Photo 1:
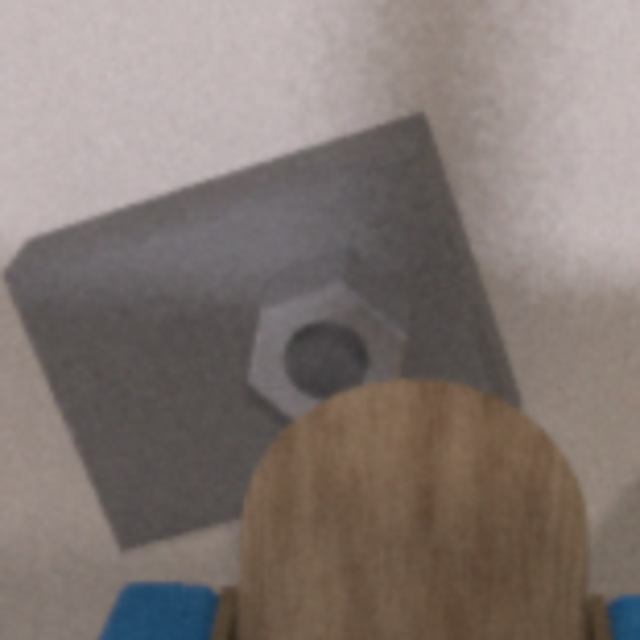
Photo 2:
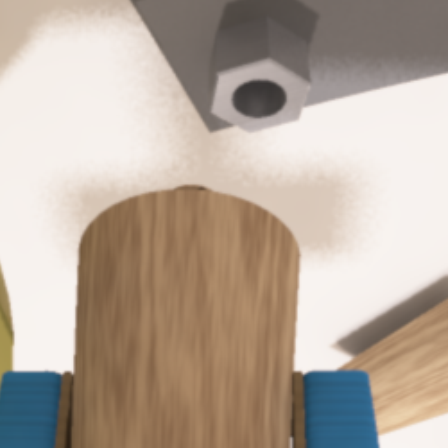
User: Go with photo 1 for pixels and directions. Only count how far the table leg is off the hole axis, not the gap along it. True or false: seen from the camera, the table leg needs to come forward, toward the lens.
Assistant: True

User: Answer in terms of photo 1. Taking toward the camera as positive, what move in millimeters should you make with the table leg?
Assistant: 1 mm

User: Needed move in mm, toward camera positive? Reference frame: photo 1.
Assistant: 1 mm

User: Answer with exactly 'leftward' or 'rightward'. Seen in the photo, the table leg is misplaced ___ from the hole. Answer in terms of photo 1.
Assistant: rightward

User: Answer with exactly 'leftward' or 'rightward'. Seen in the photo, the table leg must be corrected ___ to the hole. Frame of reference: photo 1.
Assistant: leftward

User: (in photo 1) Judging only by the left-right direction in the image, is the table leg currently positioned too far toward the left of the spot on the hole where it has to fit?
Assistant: No

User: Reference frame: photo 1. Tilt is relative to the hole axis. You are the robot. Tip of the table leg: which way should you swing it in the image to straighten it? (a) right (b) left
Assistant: a

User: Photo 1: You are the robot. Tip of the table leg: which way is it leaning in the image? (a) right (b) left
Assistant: b
